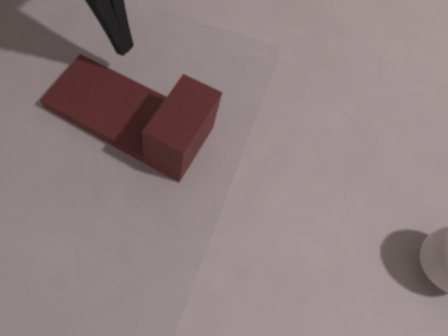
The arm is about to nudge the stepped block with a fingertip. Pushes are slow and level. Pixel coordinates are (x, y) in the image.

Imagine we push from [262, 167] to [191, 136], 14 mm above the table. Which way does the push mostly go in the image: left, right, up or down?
left

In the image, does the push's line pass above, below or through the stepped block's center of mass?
Through it

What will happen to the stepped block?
It slides along with almost no turn.
